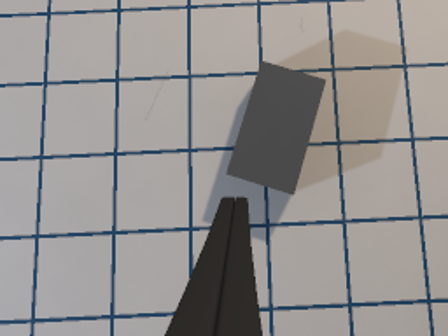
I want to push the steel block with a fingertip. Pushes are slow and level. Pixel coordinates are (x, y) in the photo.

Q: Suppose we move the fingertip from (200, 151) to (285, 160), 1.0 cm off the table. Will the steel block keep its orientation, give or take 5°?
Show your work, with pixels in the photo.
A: In the photo, it goes mostly right.
The center of mass is at (277, 127).
The push's line passes below the center of mass.
Pushing right, below the center of mass, turns it counterclockwise.
Answer: No.
